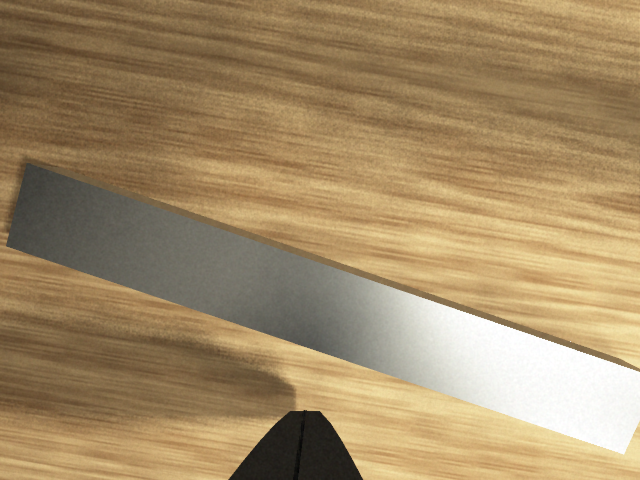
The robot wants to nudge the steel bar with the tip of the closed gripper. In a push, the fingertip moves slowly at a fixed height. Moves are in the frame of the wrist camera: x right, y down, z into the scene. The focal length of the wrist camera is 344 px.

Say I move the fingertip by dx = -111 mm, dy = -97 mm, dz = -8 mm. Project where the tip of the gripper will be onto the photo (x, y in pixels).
[42, 205]

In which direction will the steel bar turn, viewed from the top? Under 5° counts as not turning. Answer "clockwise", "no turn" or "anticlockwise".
clockwise
